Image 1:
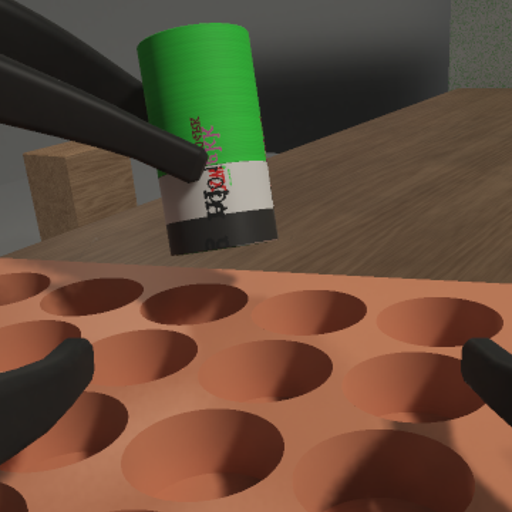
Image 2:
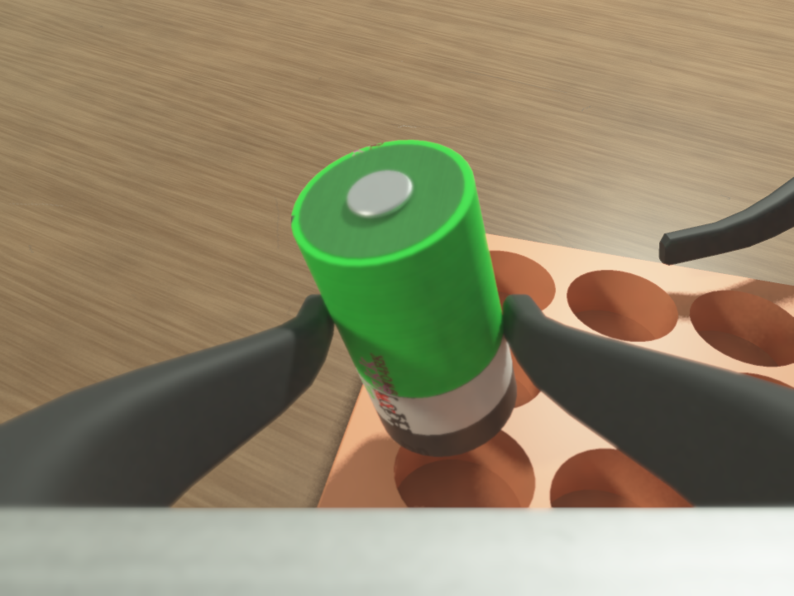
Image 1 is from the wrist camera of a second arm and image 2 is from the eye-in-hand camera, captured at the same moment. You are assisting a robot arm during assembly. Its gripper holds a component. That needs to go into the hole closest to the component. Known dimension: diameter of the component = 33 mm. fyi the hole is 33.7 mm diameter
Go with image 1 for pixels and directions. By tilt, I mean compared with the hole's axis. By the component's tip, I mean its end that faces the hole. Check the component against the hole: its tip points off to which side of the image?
Right

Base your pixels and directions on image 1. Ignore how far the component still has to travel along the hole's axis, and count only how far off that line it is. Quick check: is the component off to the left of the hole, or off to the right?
It's off to the right.

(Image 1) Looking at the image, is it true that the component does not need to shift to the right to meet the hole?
Yes

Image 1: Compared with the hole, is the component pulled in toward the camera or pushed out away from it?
Pushed out

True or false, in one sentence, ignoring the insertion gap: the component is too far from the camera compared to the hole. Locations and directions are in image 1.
True, it is too far from the camera.

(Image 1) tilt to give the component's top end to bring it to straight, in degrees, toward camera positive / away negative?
+17.2°
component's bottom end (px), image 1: (224, 248)
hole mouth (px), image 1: (194, 303)
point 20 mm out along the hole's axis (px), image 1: (186, 240)
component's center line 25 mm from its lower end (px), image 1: (212, 165)
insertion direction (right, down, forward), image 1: [0.08, 0.90, 0.42]
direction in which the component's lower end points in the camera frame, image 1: [0.15, 0.98, 0.14]
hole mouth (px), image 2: (464, 472)
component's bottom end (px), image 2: (446, 395)
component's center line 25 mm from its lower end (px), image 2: (424, 327)
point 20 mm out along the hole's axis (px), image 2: (473, 418)
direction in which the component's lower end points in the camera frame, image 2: [0.24, 0.66, 0.71]
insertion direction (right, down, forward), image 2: [-0.04, 0.76, 0.65]
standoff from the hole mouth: 15.6 mm
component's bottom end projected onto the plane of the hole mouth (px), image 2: (441, 437)
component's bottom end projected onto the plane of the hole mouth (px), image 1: (229, 295)

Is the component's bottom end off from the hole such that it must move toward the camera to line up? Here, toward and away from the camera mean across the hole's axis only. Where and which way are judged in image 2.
yes

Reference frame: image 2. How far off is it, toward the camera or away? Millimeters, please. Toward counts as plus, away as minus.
-9.3 mm
